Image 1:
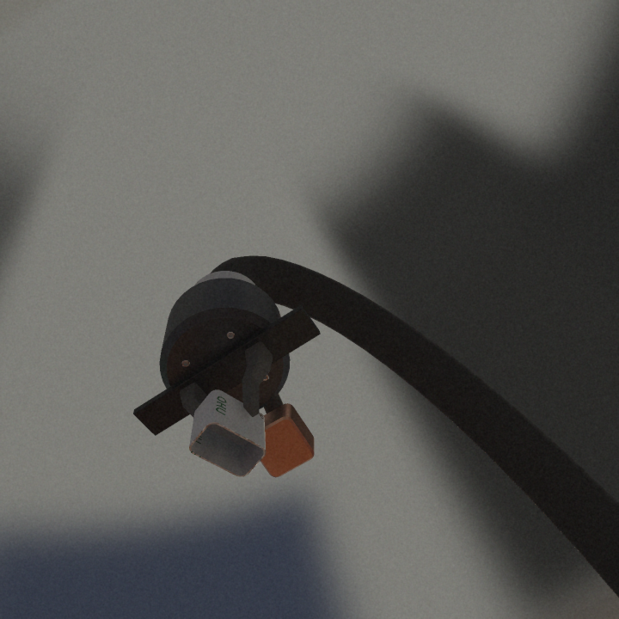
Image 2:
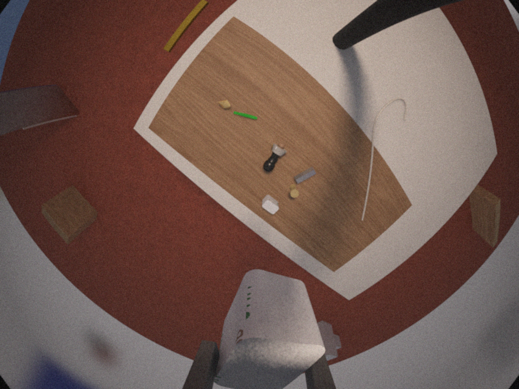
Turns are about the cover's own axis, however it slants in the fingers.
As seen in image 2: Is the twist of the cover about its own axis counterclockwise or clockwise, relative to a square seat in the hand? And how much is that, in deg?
clockwise, 20°
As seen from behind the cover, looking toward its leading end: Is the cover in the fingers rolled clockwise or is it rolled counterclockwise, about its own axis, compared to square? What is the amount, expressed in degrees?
clockwise, 20°
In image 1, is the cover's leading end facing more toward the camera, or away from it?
toward
